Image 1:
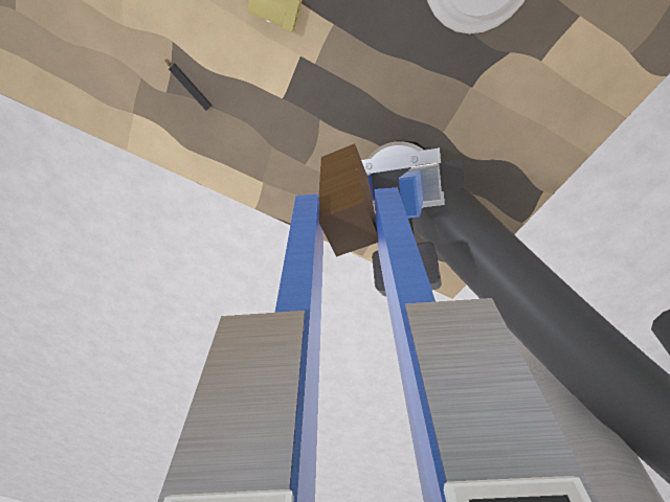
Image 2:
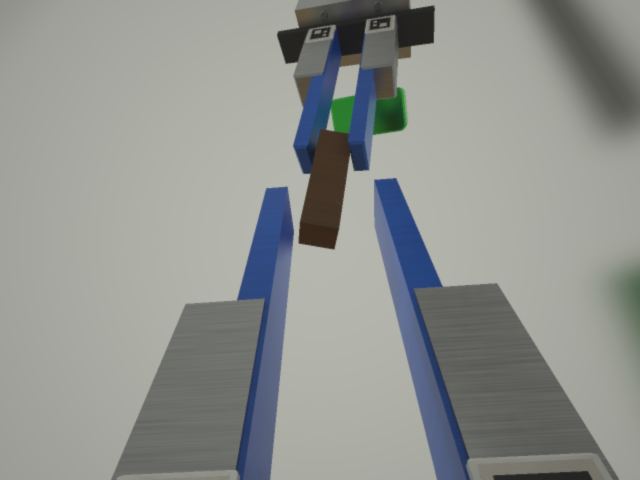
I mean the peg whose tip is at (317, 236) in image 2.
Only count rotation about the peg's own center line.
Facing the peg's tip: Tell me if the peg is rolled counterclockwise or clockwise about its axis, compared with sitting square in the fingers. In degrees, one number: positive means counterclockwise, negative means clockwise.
-18
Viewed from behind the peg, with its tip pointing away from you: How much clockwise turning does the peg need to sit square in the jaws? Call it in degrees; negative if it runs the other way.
18
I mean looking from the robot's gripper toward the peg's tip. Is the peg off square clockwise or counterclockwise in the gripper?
Counterclockwise
